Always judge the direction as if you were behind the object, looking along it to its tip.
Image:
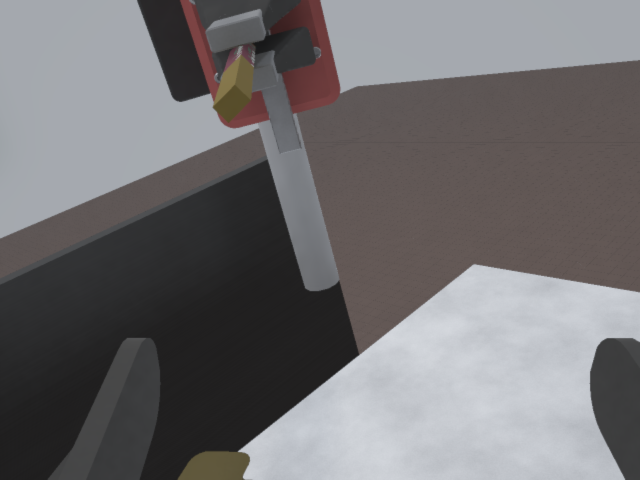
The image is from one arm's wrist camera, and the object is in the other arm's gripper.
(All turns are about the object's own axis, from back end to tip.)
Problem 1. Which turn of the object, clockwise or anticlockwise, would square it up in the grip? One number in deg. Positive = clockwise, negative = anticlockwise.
-29

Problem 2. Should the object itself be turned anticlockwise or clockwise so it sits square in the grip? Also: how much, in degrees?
29° anticlockwise
